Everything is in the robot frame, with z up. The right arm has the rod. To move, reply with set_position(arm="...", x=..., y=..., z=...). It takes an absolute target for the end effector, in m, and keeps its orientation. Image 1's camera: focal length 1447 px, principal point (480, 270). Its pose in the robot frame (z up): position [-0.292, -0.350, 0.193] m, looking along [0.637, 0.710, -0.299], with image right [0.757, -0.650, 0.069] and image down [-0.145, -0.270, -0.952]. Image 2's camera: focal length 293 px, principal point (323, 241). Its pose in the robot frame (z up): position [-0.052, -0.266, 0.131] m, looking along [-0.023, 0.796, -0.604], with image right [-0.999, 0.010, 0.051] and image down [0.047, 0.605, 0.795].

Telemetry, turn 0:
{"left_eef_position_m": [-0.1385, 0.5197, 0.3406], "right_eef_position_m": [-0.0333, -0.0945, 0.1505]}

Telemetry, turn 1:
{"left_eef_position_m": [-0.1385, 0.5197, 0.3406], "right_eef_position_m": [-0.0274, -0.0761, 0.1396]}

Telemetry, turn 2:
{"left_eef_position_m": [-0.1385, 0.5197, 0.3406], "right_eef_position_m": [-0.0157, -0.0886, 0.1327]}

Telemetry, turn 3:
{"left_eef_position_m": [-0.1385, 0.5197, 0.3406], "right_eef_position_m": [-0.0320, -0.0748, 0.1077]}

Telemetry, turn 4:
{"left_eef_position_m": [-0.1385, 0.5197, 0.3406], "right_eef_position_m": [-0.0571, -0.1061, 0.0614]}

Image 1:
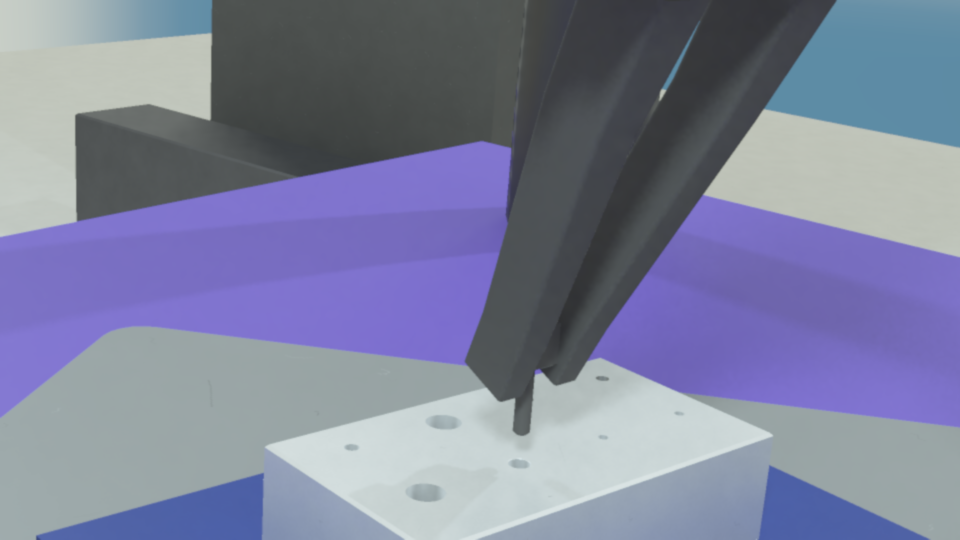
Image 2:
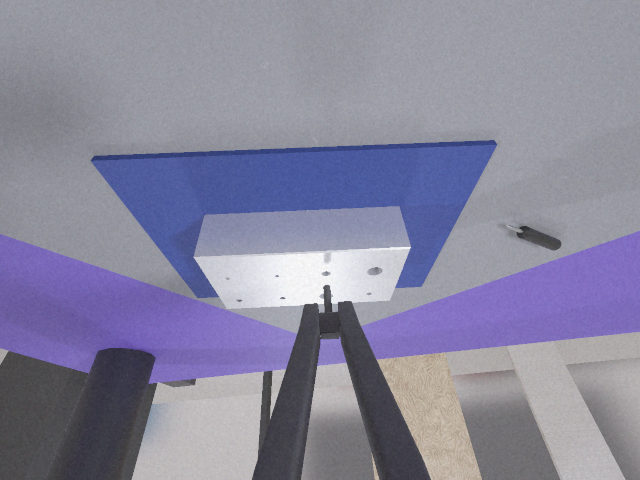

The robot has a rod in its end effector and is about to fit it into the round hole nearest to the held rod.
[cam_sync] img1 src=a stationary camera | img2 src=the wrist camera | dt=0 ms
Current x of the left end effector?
-0.1385 m
